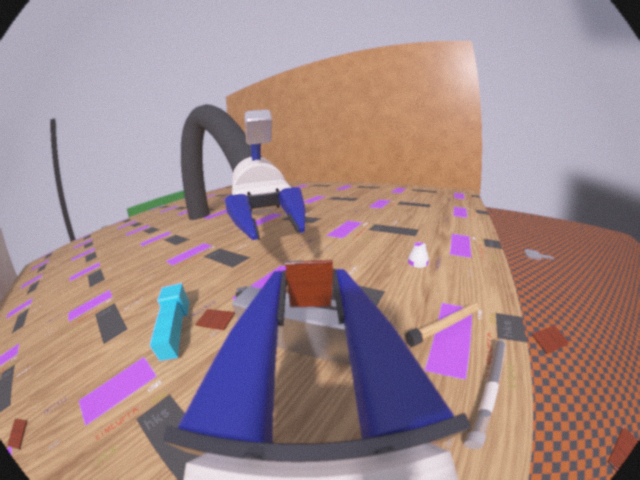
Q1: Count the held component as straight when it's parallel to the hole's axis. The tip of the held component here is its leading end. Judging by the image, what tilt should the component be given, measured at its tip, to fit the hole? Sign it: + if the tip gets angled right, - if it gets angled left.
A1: 3.8°
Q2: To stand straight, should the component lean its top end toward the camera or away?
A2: away
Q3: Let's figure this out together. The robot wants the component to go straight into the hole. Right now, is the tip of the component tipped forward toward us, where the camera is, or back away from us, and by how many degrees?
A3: Back away from us, 8.4 degrees.
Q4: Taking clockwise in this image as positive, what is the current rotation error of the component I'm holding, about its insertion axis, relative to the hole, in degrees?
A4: -23.2°
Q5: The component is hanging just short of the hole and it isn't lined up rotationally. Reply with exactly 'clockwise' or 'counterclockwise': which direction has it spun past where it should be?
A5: counterclockwise
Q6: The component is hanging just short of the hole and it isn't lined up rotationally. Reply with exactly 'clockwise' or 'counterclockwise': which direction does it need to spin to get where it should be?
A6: clockwise
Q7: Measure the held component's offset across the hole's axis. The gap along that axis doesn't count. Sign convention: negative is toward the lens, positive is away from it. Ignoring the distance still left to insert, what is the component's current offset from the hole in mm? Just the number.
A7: -13
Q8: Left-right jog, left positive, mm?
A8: -5 mm
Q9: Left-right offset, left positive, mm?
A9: 5 mm
